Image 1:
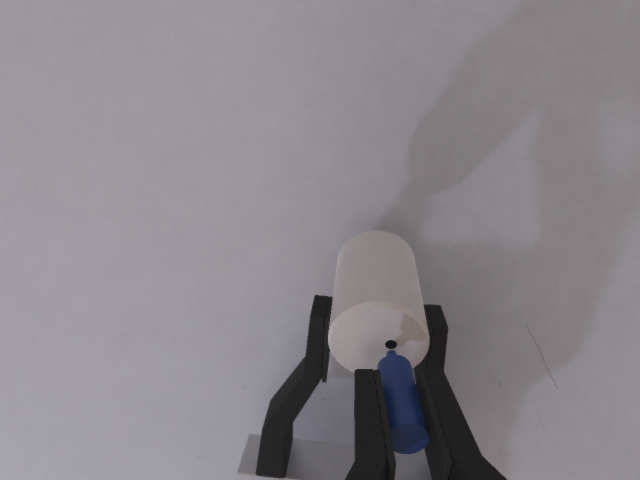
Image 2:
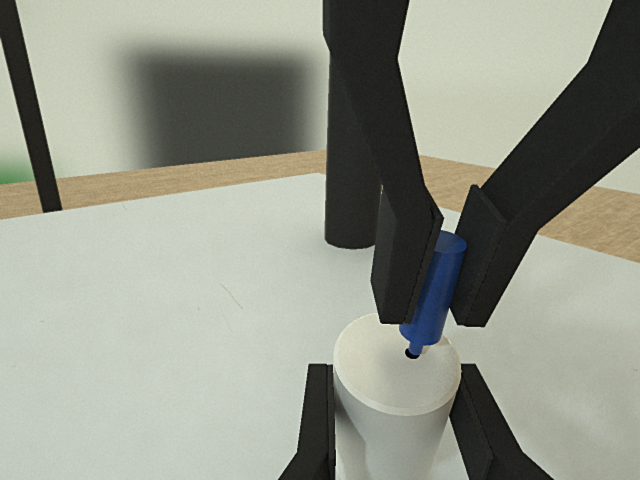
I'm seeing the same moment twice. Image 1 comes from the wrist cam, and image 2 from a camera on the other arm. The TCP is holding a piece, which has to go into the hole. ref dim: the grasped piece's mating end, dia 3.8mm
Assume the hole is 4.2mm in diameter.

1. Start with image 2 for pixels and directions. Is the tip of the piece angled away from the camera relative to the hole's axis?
No
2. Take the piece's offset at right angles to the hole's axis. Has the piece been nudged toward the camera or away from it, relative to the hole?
Toward it
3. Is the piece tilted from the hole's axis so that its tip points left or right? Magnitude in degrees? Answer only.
Left, 1 degree
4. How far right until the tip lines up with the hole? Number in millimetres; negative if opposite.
-0.6
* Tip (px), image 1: (391, 354)
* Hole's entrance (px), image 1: (391, 344)
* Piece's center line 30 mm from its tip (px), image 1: (404, 423)
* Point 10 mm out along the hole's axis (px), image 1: (392, 365)
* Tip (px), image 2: (415, 350)
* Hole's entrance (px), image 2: (412, 353)
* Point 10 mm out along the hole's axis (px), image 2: (417, 329)
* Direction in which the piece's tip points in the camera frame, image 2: [-0.06, 0.86, 0.50]
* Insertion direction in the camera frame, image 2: [0.00, 0.81, 0.59]
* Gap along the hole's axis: 3.1 mm
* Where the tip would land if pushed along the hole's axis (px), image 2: (413, 357)
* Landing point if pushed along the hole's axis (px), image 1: (390, 347)
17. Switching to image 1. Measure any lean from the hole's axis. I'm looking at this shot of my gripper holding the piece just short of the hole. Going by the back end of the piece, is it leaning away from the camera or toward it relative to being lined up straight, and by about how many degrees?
Toward the camera, 5°
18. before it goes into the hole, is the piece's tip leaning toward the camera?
no
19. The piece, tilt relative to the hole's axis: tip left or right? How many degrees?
Left, 4 degrees
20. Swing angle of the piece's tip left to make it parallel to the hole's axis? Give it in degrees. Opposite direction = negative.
-4
